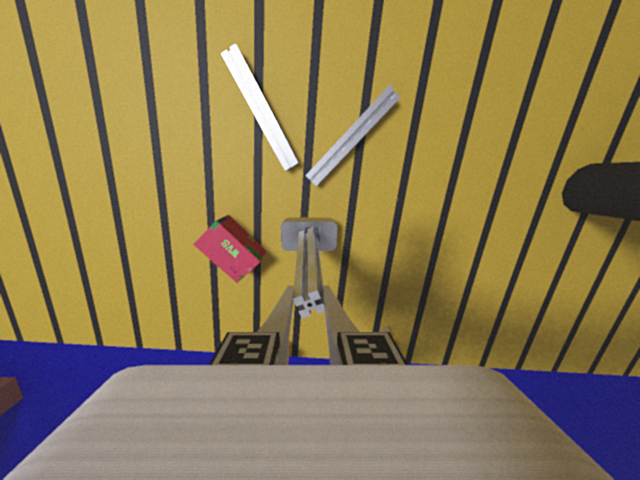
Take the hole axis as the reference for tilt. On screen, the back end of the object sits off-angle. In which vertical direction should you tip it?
Up
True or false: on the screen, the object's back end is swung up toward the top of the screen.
False
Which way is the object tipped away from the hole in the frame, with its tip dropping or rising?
rising
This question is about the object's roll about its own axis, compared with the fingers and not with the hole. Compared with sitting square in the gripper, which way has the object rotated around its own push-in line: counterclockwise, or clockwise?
It has rotated counterclockwise, by 21.2 degrees.
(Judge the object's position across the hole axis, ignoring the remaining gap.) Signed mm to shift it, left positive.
-5 mm
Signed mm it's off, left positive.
5 mm
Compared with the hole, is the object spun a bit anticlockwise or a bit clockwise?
anticlockwise
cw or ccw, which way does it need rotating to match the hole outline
cw
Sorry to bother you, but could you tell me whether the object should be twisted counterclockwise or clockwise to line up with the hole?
Clockwise
